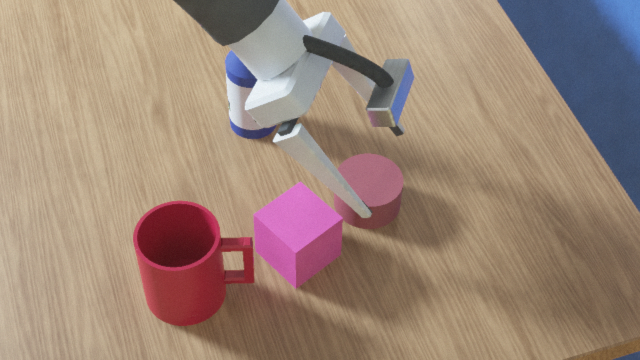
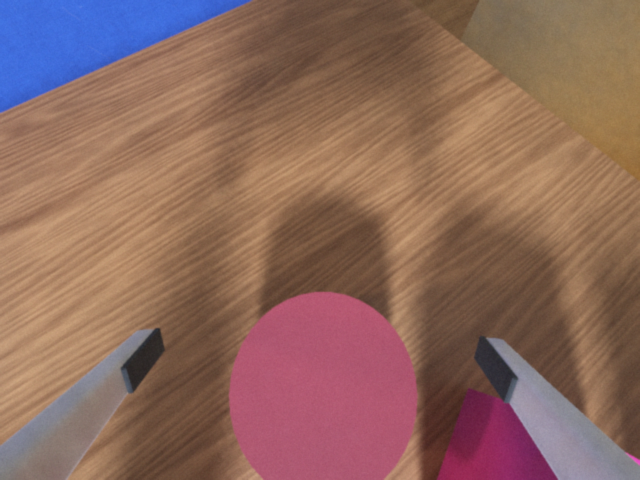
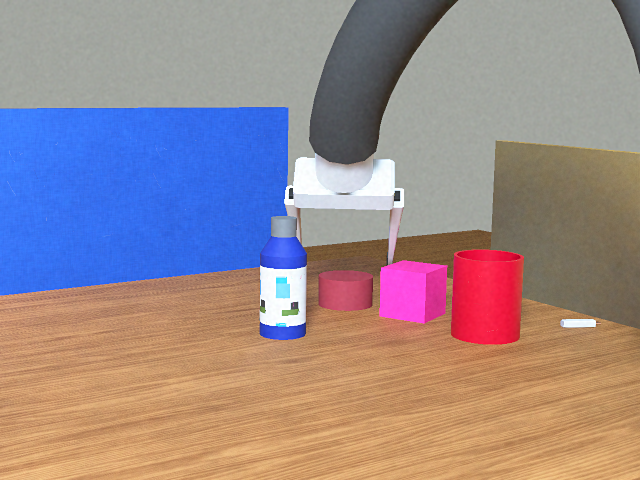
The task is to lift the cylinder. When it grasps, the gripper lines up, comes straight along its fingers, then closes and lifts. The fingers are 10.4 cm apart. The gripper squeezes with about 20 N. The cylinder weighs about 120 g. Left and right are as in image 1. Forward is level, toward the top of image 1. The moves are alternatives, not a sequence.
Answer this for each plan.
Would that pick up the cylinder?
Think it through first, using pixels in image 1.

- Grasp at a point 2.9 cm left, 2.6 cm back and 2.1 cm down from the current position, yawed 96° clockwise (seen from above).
Open fingertips: (307, 189) and (405, 225)
Their height above the table: 3.0 cm
Way in: clear.
The fingers overlap it by 1.3 cm from their tips.
They meet a corner or a slope.
That's too steep for friction to hold.
Answer: No.

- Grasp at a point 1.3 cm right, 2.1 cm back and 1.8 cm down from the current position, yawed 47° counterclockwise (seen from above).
Open fingertips: (371, 165) and (425, 240)
Their height above the table: 3.3 cm
Way in: a finger hits the cylinder at (363, 165).
Answer: No.

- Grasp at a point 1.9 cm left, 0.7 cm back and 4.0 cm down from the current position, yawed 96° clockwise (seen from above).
Open fingertips: (316, 186) and (412, 221)
Their height above the table: 1.1 cm
Way in: clear.
The fingers overlap it by 3.8 cm from their tips.
Width at the pads: 6.7 cm
Once gripped, the pads press on it head-on.
Weight: about 120 g
Center of mass: (368, 191)
The pads can hold that.
Answer: Yes.

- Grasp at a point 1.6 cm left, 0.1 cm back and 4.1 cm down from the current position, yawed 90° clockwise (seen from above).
Open fingertips: (318, 185) and (416, 213)
Their height above the table: 1.0 cm
Way in: clear.
The fingers overlap it by 3.9 cm from their tips.
Width at the pads: 6.7 cm
Once gripped, the pads press on it head-on.
Weight: about 120 g
Center of mass: (368, 191)
The pads can hold that.
Answer: Yes.

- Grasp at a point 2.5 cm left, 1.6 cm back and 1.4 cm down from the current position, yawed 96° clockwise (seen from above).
Open fingertips: (310, 177) and (408, 213)
Their height above the table: 3.6 cm
Way in: clear.
The fingers overlap it by 0.4 cm from their tips.
They meet a corner or a slope.
That's too steep for friction to hold.
Answer: No.
